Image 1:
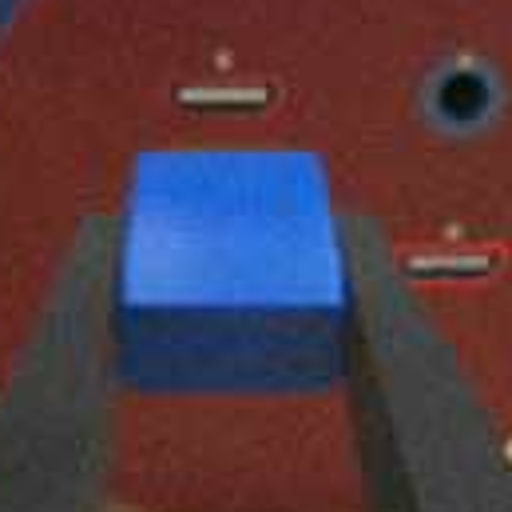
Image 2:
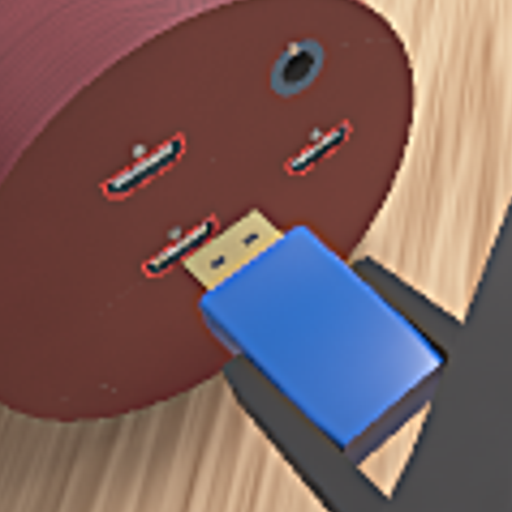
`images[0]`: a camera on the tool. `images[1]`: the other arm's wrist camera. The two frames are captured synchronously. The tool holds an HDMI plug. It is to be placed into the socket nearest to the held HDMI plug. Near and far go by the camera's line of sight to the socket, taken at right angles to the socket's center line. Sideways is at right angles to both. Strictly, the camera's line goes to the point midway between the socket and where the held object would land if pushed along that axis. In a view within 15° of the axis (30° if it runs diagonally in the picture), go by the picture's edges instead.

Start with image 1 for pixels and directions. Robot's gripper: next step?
It's lined up and straight, so slide it straight in.
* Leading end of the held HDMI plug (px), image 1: [225, 158]
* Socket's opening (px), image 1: [223, 97]
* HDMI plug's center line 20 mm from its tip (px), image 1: [227, 232]
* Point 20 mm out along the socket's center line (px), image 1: [225, 153]
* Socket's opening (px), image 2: [146, 168]
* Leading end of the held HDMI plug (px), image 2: [221, 242]
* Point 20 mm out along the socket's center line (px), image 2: [216, 236]
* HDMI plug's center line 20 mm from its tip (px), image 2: [298, 317]
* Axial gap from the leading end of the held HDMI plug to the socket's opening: 21.6 mm
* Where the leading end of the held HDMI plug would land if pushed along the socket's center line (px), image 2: [146, 169]
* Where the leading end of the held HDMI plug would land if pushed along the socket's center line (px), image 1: [222, 97]

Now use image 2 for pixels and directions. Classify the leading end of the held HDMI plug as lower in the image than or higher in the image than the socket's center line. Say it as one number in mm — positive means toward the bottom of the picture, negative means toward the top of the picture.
0.1
